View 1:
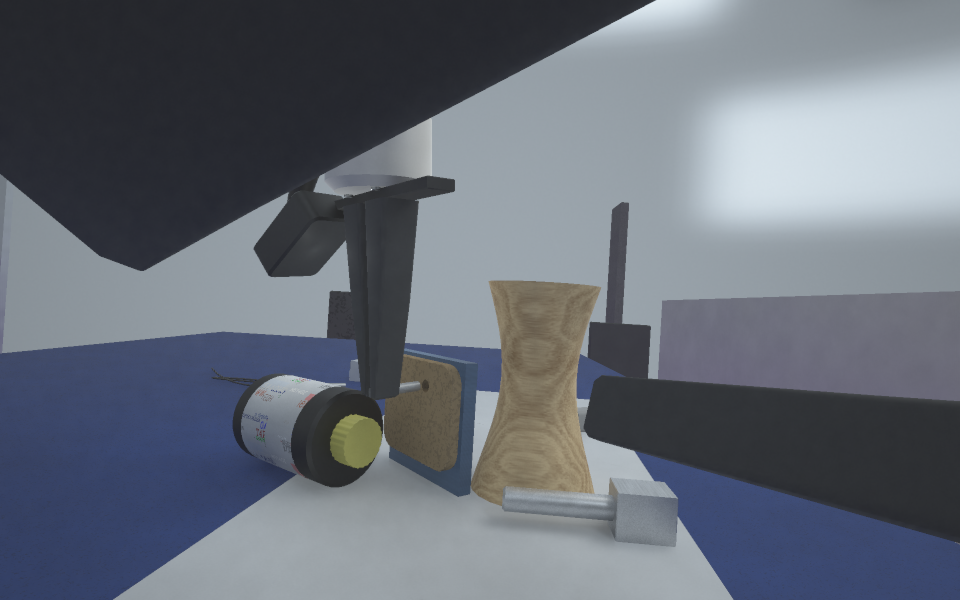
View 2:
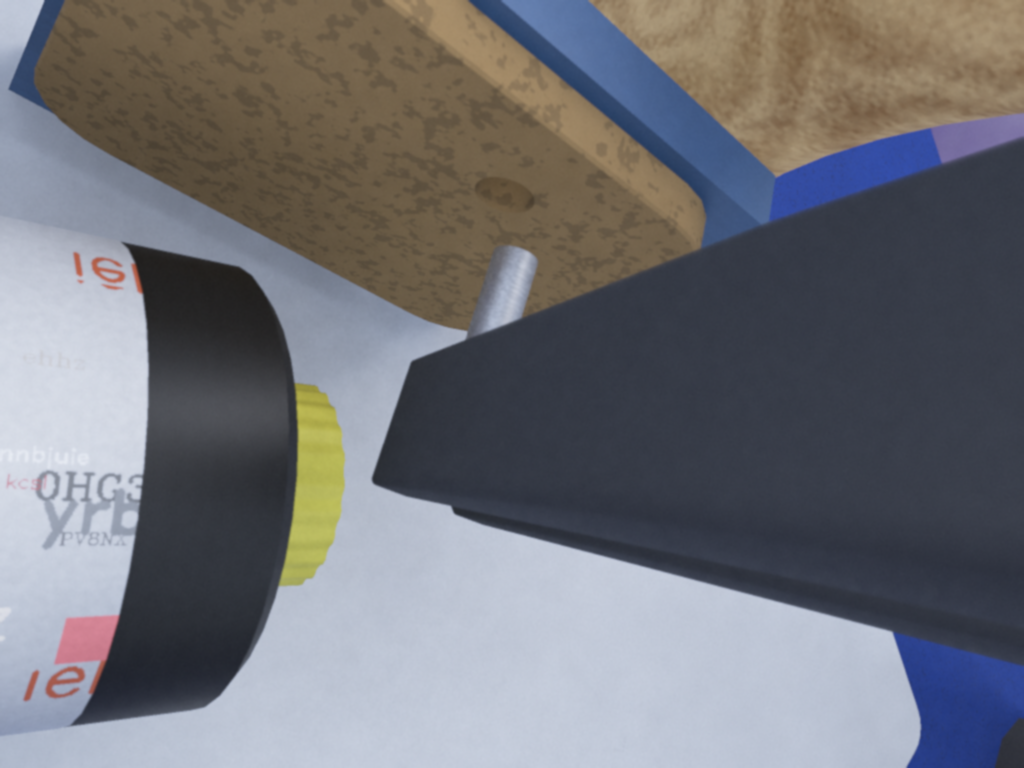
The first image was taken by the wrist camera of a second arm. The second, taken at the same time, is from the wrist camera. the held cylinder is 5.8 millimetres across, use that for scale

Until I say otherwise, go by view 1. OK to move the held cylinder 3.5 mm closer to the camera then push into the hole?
Not yet. That move goes the wrong way. Tilt the held cylinder's back end 4.6° up in the image, pivoting on its tip. Move the held cylinder 3.5 mm farther from the camera. Then push it straight in.

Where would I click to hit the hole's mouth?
(425, 386)

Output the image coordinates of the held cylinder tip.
(417, 385)

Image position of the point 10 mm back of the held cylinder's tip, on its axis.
(403, 388)

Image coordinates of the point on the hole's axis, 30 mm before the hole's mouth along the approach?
(381, 388)

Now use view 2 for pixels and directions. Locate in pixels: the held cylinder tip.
(515, 256)

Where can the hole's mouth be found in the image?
(504, 195)

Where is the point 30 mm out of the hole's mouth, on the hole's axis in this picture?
(444, 414)

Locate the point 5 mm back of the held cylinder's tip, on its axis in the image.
(504, 292)

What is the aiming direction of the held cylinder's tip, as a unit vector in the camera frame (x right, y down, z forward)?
[0.28, -0.93, 0.26]

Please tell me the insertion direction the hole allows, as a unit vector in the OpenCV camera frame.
[0.23, -0.92, 0.32]

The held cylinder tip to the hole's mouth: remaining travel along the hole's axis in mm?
7.4 mm

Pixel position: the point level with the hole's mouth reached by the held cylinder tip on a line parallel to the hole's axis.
(529, 206)

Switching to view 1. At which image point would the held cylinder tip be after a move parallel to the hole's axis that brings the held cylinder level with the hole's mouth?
(428, 385)

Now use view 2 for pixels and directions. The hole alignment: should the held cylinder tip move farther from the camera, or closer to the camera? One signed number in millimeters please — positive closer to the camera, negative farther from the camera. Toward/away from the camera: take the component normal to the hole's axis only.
1.0

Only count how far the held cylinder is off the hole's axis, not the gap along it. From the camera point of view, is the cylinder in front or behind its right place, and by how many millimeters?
Behind, 1.0 mm
